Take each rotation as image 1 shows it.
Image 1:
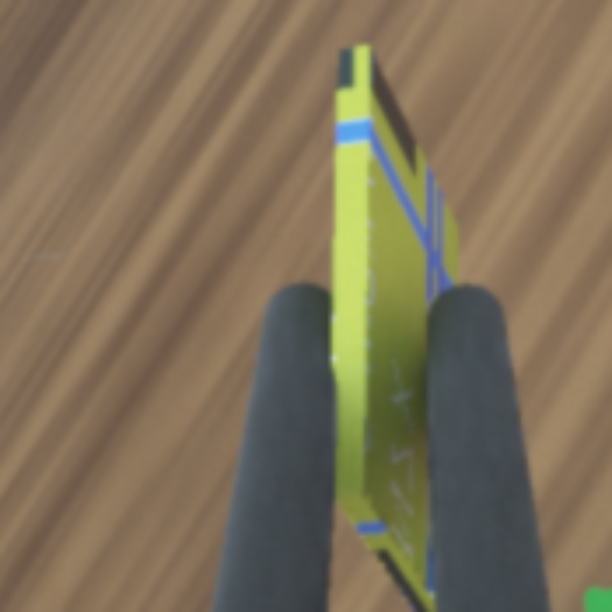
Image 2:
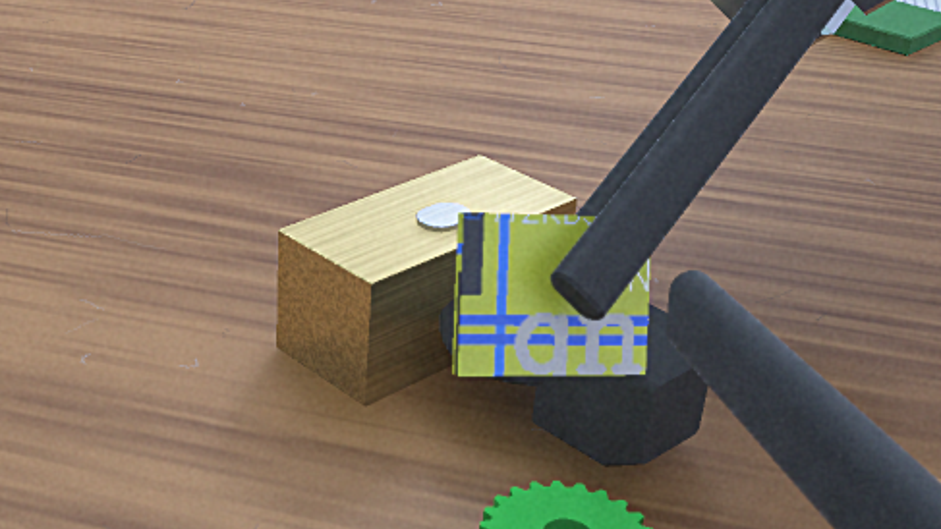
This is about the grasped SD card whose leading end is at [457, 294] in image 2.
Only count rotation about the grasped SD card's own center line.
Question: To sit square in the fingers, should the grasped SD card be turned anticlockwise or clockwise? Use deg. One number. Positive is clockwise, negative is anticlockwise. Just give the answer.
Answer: 16
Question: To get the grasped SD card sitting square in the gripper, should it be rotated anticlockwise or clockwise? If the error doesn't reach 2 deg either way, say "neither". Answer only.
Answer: Clockwise
